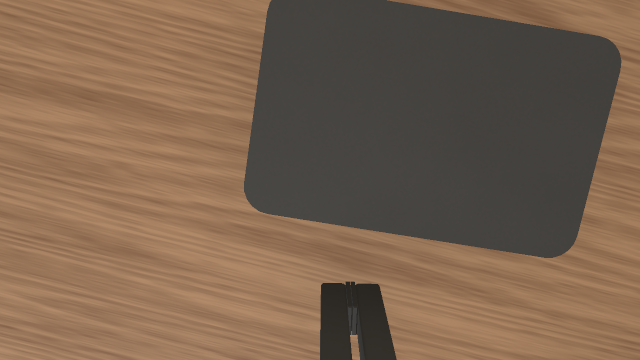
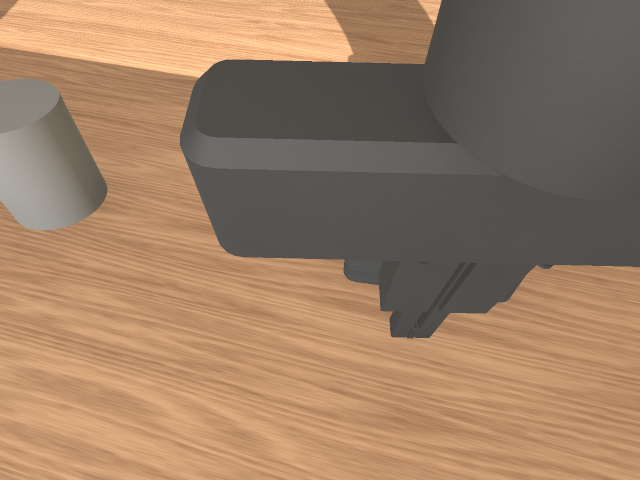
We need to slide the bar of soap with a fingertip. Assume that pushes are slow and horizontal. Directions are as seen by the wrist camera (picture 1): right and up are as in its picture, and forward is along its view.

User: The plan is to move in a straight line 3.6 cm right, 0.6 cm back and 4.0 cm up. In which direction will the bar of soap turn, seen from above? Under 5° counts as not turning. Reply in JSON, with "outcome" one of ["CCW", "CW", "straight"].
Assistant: {"outcome": "CCW"}
